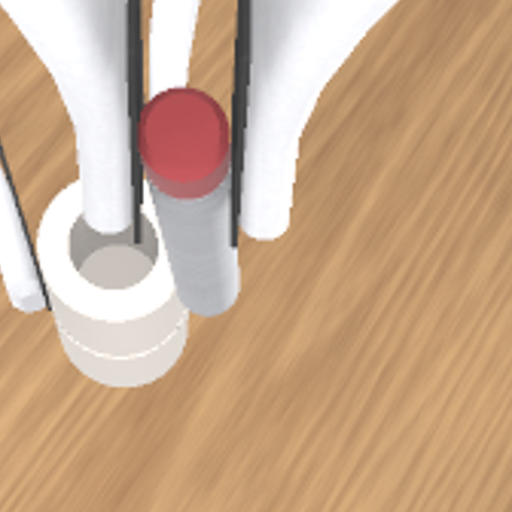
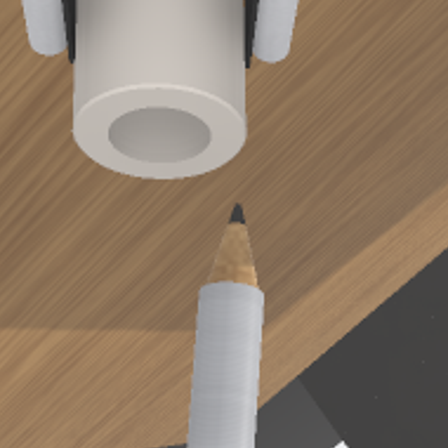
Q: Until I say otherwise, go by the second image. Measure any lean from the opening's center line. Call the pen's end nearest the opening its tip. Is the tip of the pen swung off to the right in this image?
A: Yes.

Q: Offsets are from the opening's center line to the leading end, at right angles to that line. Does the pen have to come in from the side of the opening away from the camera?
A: Yes

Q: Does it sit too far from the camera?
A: Yes.

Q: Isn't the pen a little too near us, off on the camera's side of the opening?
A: No

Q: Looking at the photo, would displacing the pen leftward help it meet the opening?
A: Yes

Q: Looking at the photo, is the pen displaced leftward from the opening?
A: No

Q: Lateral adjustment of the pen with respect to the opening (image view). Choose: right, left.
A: Left

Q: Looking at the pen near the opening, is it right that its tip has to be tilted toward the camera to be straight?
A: No
